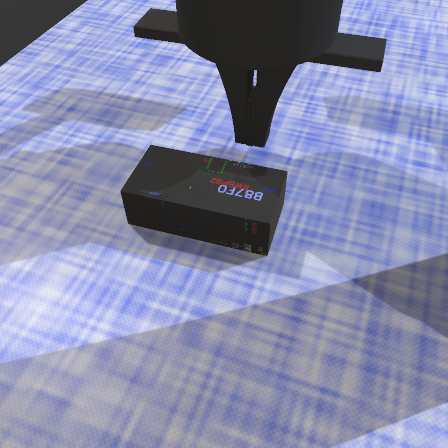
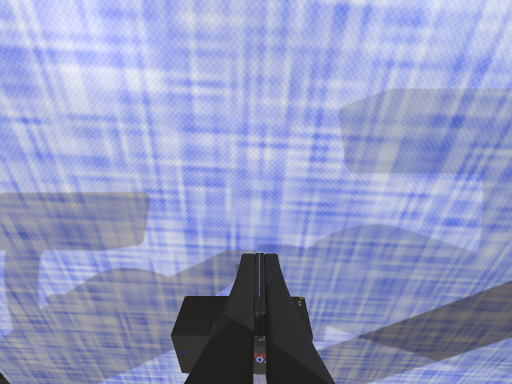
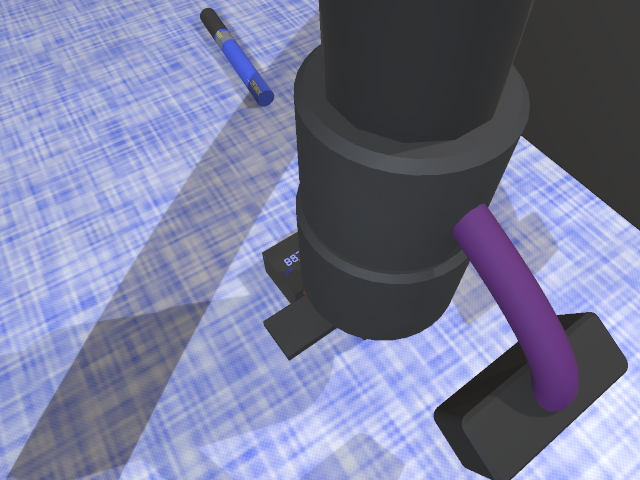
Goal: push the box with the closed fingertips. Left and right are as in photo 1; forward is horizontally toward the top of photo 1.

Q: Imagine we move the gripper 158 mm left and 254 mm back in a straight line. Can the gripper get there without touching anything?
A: No.
